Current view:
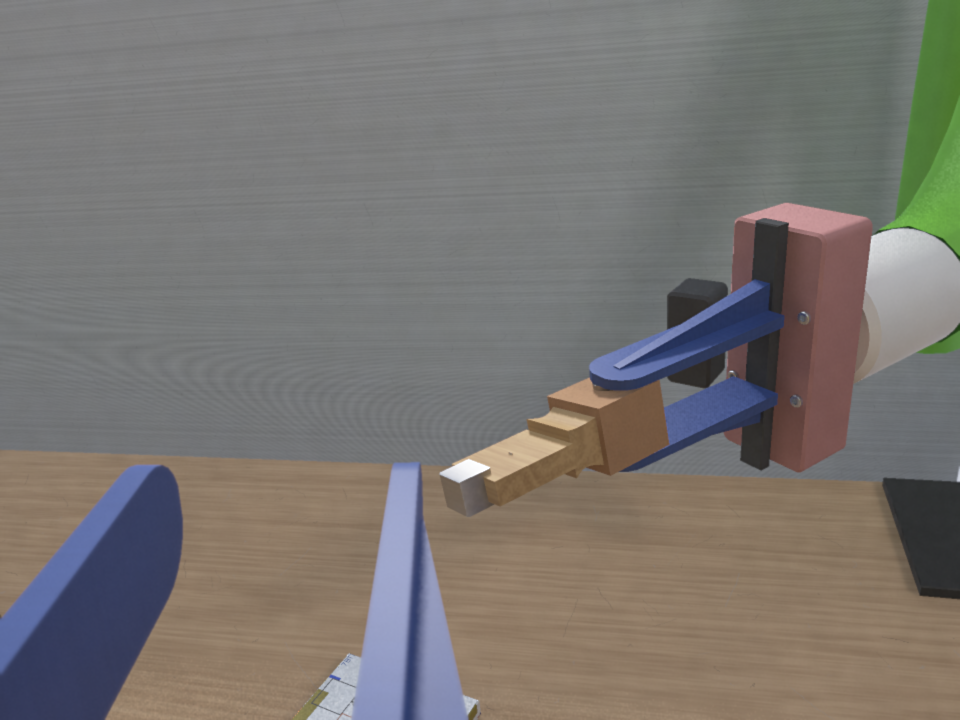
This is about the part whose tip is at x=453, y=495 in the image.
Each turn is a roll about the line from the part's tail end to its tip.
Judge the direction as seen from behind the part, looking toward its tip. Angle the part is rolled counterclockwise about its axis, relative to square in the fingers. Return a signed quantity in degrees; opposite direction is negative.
-11

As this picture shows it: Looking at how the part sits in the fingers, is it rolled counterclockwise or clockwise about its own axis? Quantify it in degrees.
counterclockwise, 11°

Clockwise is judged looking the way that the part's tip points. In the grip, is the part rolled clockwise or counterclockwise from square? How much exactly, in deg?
clockwise, 11°

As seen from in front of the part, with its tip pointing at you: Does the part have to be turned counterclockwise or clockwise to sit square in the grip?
clockwise

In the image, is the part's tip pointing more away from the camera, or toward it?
toward
